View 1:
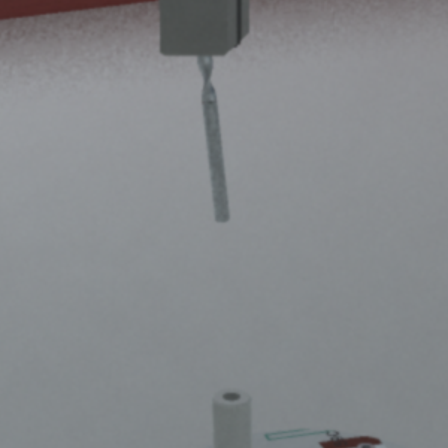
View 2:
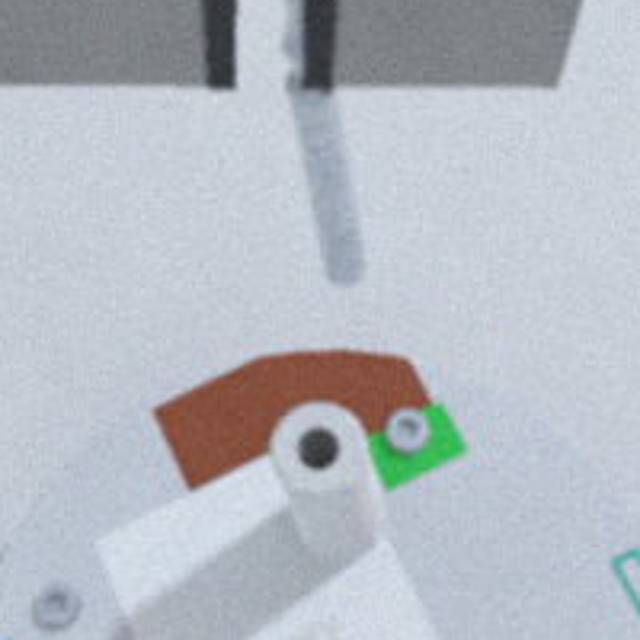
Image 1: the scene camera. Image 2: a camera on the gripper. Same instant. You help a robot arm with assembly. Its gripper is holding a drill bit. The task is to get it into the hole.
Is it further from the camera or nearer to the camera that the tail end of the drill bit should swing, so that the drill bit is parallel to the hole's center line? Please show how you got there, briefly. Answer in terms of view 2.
Leading end at (345, 269)
30 mm back along its center line: (305, 56)
If it were straight, that would be at (305, 92)
The difference has a component of 35.7 px further from the camera
At about 14.87 px/mm, that's 35.7 / 14.87 = 2.4 mm
Its tail end leans asin(2.4 / 30) = 5° that way, so its leading end points nearer to the camera
Final answer: nearer

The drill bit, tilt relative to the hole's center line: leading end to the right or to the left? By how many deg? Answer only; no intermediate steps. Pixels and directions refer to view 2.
left, 1°

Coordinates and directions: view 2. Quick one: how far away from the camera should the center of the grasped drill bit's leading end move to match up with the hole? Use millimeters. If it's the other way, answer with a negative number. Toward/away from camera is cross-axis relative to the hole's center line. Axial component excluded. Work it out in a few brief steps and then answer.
View 2: leading end at (345, 269), hole at (318, 448)
View 1: leading end at (222, 220), hole at (231, 396)
Let g be the gap along the axis, d the offset away from view 2's camera, and s the offset to the right in view 2
s ≈ 6.1 mm
In view 2 it looks 11.4 mm out along the axis: 0.29 g + 0.96 d - 0.05 s = 11.4
In view 1 it looks 38.0 mm out along the axis: 0.89 g - 0.05 d + 0.46 s = 38.0
Solving: g = 39.6 mm, d = 0.2 mm
Final answer: -0.2
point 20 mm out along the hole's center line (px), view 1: (229, 314)
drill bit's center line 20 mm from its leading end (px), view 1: (212, 132)
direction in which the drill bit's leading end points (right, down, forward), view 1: [0.17, 0.94, 0.31]
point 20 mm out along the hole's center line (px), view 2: (295, 380)
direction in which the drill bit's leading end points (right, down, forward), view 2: [0.14, 0.53, 0.84]
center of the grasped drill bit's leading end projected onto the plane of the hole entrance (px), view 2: (382, 426)
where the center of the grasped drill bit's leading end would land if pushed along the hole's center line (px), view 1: (226, 384)

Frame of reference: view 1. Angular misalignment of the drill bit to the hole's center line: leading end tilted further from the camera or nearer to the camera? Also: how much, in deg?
nearer, 1°
